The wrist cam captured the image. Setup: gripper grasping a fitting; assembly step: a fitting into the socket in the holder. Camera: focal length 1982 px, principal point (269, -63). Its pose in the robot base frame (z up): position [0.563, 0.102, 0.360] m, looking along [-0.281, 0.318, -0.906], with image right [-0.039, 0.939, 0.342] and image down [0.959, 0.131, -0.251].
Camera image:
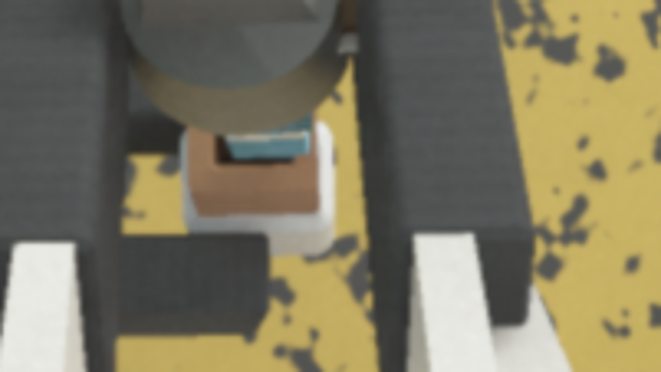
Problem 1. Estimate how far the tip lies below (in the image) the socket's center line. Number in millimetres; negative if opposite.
-0.2
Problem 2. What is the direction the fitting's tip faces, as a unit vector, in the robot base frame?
[0.03, 0.40, -0.92]
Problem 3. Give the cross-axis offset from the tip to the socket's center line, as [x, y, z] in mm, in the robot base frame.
[0.2, -1.6, -0.6]
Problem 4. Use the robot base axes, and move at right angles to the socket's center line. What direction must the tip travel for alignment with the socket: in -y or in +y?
-y
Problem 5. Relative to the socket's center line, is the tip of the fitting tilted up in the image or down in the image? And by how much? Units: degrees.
0.1° down
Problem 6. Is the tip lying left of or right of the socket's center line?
Right
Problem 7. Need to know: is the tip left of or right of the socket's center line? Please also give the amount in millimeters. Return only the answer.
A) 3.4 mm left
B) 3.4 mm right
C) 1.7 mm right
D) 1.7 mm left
C
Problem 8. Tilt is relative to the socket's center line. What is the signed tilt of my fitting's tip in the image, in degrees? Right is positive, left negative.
2.1°
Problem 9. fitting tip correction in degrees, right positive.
-2.1
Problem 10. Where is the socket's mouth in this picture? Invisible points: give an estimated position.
(252, 147)
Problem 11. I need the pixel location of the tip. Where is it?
(270, 140)
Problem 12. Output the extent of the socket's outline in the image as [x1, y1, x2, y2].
[213, 128, 292, 166]
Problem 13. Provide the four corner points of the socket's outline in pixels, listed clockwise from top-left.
(213, 130), (291, 128), (292, 164), (213, 166)
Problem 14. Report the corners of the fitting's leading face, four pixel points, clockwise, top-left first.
(232, 125), (308, 122), (309, 155), (232, 158)
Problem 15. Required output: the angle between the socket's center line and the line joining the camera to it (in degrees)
12.0
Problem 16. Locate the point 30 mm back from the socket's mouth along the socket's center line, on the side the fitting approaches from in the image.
(239, 67)
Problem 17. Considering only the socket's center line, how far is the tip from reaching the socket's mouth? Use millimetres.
Can't tell exactly when looking along the axis: about 0 to 15 mm. A side view would settle it.
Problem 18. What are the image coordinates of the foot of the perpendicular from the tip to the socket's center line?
(251, 142)
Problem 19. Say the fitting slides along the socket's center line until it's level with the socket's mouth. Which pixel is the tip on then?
(271, 145)
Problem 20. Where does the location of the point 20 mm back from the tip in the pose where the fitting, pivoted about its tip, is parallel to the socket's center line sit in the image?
(264, 89)
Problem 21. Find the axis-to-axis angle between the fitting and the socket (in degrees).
2.1
